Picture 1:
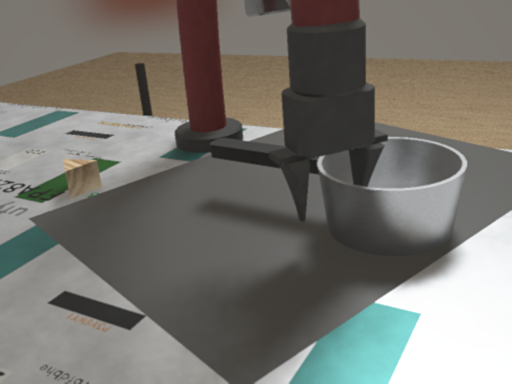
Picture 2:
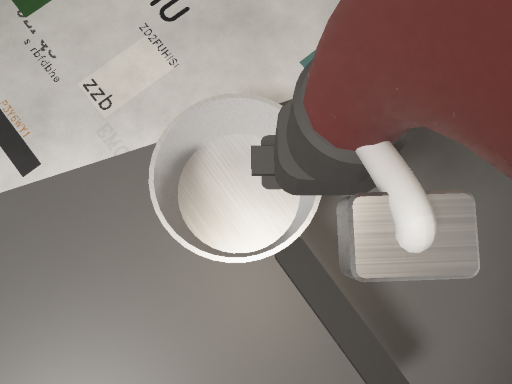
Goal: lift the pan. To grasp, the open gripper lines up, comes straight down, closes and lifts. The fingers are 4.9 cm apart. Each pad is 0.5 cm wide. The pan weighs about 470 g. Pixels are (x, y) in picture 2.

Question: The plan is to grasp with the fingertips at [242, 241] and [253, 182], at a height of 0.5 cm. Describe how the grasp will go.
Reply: A finger hits the pan on the way in.
